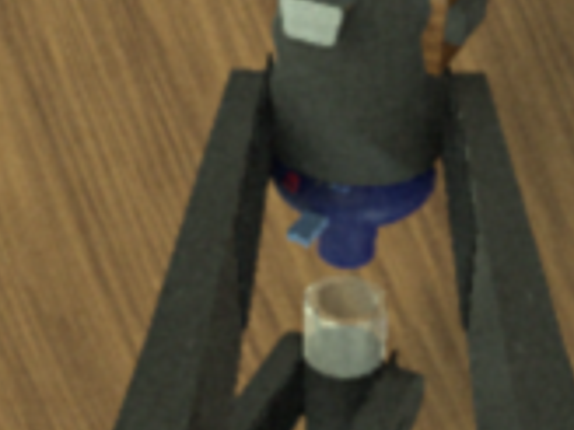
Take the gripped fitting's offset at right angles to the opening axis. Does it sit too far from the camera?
No.

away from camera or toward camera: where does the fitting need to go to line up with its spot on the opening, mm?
away from camera, 1.7 mm

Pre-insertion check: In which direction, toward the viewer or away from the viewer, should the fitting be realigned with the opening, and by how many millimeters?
Away from the viewer, 1.7 mm

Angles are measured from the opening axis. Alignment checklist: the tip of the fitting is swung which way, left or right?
left
